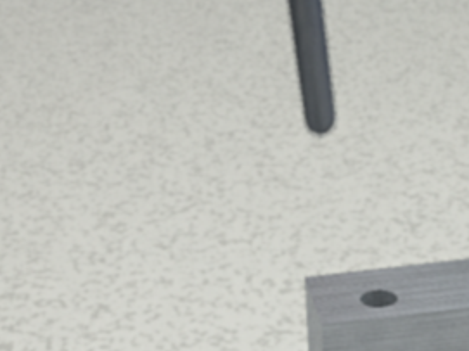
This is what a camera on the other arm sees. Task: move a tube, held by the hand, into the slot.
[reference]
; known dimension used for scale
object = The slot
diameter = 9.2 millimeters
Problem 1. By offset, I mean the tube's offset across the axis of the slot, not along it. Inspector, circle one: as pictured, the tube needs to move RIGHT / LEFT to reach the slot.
Right
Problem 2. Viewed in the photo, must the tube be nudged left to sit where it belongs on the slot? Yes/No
No
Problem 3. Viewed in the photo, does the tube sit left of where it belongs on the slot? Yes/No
Yes
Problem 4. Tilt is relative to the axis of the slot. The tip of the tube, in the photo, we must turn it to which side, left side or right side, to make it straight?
left
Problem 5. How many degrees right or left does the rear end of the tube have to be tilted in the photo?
4° right.
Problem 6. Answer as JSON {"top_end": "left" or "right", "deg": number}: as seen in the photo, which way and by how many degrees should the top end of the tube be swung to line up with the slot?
{"top_end": "right", "deg": 4}
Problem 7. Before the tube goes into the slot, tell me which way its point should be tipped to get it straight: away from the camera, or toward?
Toward
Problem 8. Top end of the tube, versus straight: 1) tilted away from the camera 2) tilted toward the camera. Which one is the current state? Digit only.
2
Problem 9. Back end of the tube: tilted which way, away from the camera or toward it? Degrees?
Toward the camera, 10°
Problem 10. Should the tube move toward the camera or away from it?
toward
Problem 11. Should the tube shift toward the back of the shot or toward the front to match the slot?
Toward the front
